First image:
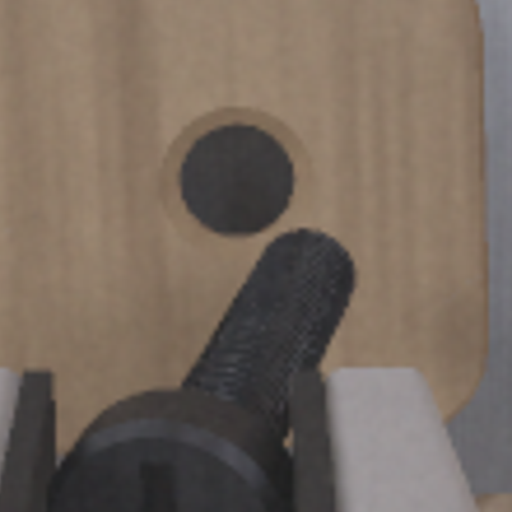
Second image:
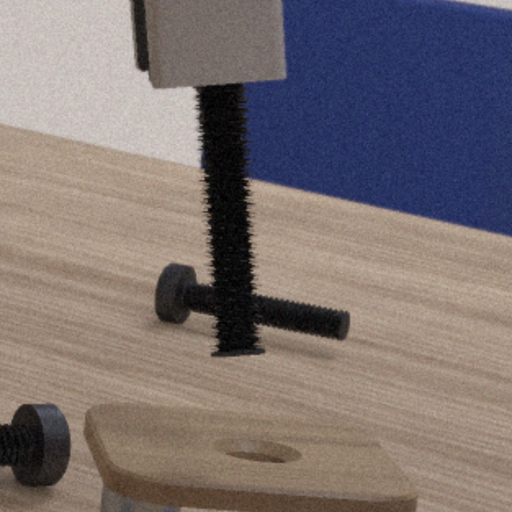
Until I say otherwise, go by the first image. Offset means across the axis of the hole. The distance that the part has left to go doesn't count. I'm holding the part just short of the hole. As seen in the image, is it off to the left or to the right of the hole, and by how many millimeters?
To the right, 4.1 mm
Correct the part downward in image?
No
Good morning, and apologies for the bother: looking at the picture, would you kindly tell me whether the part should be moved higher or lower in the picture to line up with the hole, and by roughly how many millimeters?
Higher, by 4.0 mm
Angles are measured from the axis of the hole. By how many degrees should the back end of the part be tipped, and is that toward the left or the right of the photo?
12°, toward the right.
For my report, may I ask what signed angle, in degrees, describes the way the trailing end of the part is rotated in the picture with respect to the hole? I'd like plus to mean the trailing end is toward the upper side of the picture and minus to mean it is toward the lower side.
-10°
